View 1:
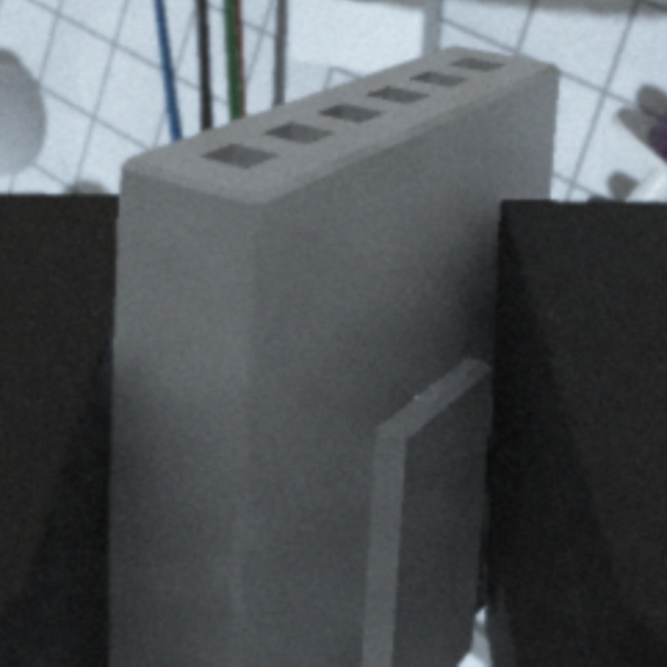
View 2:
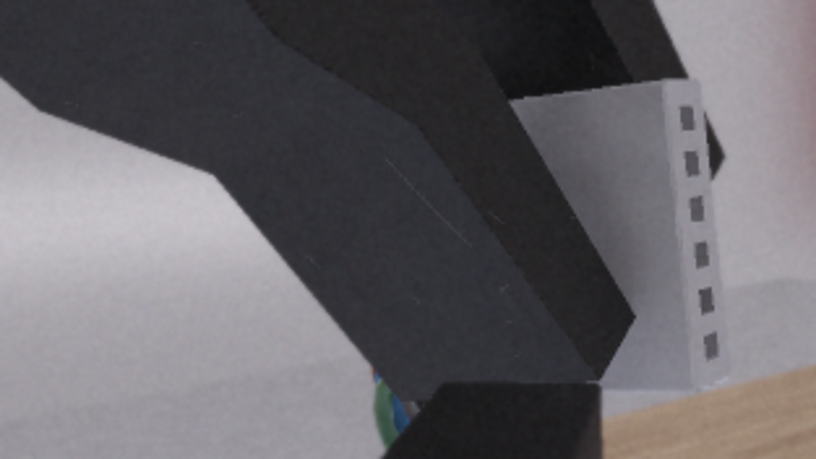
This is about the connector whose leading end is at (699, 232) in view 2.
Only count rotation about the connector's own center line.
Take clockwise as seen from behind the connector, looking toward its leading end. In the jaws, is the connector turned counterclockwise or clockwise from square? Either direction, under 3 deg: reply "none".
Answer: counterclockwise
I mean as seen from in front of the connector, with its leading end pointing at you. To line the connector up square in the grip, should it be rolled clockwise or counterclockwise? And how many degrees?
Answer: counterclockwise, 32 deg
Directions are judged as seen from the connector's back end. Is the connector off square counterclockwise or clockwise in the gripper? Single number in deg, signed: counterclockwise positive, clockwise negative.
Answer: 32
